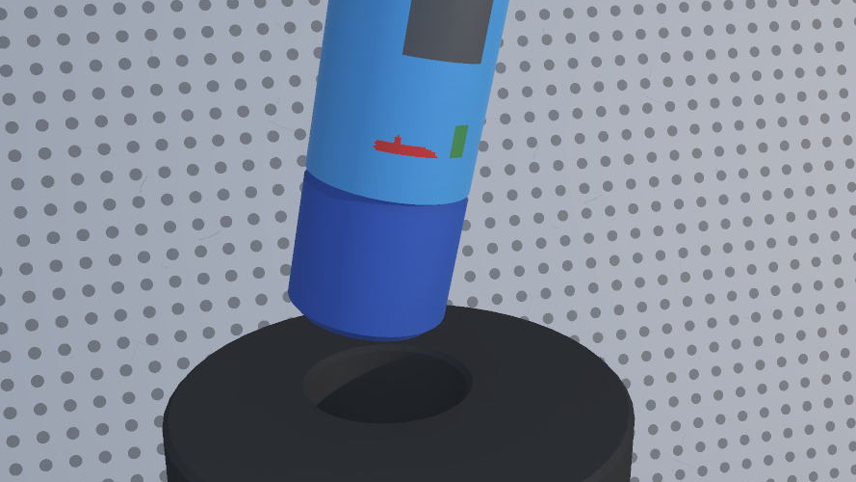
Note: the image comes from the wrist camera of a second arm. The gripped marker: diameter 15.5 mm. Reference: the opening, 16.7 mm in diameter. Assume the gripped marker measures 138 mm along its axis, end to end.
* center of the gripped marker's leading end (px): (365, 308)
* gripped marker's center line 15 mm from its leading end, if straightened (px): (361, 158)

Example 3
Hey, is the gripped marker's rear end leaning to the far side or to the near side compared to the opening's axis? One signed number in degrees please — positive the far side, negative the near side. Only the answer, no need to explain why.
-3

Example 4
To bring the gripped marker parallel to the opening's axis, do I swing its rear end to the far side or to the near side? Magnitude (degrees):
3 degrees to the far side

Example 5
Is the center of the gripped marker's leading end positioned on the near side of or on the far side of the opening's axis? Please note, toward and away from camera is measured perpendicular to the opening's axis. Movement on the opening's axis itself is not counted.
near side

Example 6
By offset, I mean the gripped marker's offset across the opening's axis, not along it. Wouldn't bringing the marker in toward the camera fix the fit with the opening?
No

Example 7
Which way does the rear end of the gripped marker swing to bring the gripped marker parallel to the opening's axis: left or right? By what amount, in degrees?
10 degrees left

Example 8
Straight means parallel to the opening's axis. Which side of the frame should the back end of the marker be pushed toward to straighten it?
Left
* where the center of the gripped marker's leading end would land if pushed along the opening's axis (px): (367, 395)
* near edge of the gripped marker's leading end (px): (364, 340)
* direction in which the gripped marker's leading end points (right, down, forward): [-0.18, 0.93, 0.32]
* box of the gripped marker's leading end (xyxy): [296, 278, 432, 341]
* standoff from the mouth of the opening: 9.5 mm
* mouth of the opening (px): (387, 379)
